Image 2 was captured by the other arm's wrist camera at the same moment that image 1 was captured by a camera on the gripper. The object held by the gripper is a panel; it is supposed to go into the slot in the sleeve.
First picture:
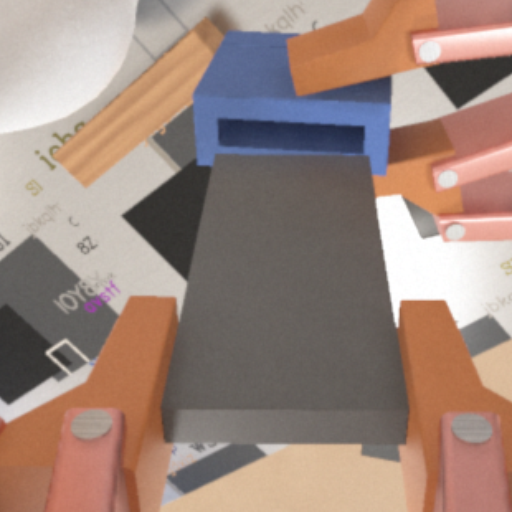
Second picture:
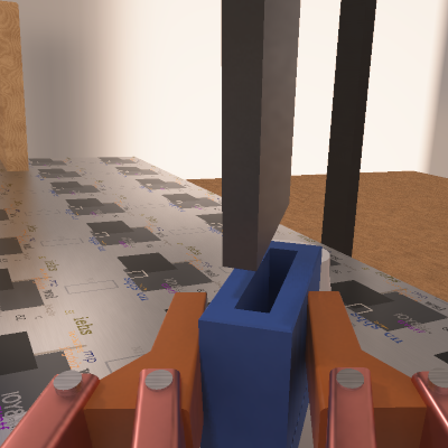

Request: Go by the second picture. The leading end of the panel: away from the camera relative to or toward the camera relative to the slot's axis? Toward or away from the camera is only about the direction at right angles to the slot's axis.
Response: Toward
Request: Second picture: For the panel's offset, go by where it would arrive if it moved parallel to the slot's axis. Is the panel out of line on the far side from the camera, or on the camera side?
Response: On the camera side, 1.1 mm.
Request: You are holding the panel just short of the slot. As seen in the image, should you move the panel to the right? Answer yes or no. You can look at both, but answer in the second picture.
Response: Yes
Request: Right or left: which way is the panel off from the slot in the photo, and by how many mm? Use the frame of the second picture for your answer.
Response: Left, 2.4 mm
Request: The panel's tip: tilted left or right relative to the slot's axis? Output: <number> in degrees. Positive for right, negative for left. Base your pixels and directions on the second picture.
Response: 0
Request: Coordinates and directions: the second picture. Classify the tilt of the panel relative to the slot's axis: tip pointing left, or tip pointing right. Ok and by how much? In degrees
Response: 0°
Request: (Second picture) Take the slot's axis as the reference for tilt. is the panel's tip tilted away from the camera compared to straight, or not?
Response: yes
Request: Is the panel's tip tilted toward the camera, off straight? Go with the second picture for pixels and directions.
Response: No.
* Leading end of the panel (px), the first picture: [292, 167]
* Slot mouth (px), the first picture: [290, 136]
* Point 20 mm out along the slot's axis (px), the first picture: [278, 180]
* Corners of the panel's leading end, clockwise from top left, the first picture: [215, 153], [369, 154], [367, 182], [216, 181]
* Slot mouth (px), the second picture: [269, 276]
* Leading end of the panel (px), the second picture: [259, 232]
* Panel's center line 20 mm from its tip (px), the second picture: [262, 138]
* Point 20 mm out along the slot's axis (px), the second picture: [272, 187]
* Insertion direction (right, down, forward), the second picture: [-0.03, 0.94, 0.35]
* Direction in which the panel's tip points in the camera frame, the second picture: [-0.03, 0.89, 0.45]
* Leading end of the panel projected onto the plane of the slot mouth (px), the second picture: [258, 278]
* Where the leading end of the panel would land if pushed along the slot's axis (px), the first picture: [297, 145]
